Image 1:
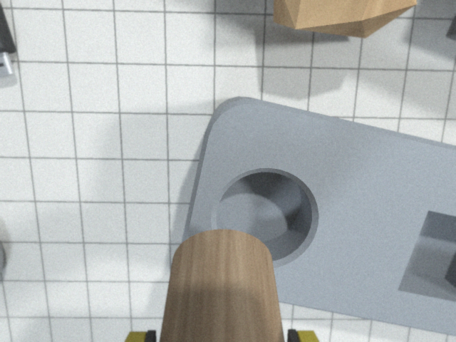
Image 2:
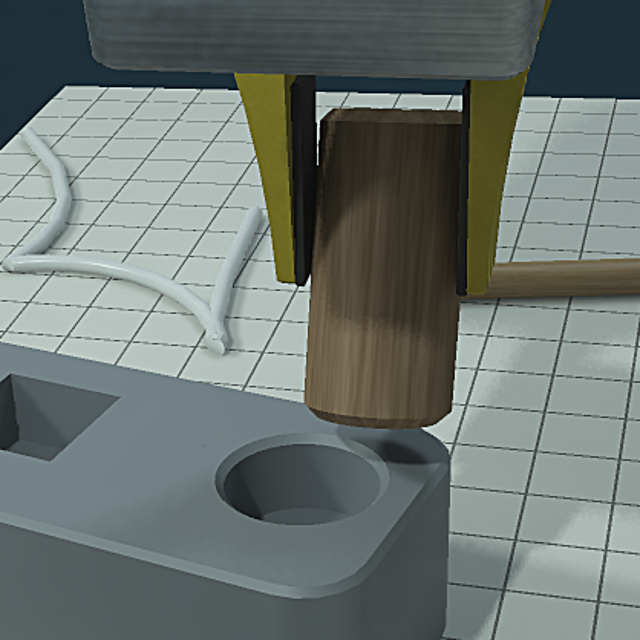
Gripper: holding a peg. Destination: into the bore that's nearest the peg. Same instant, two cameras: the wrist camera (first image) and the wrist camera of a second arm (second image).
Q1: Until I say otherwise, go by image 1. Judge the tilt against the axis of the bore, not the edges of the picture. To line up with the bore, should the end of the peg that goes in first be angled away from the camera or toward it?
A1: away
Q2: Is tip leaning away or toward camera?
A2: toward
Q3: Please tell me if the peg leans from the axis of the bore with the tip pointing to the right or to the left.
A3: right
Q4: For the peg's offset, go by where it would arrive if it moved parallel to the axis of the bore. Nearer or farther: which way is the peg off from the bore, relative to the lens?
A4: Farther
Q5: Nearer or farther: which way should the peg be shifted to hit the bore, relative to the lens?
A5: Nearer
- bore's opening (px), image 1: [264, 220]
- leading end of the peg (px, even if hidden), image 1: [222, 259]
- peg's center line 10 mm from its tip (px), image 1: [222, 294]
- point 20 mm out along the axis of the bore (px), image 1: [276, 257]
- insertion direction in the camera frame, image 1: [-0.02, -0.23, 0.97]
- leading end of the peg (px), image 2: [376, 417]
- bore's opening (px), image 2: [301, 477]
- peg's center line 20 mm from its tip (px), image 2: [384, 294]
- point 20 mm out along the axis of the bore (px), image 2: [298, 370]
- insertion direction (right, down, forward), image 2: [0.10, 0.85, 0.52]
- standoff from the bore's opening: 8.8 mm
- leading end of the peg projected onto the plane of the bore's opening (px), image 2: [376, 463]
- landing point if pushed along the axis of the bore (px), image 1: [222, 243]
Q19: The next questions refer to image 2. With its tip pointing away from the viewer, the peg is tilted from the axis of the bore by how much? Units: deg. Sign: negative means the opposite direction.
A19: -20.0
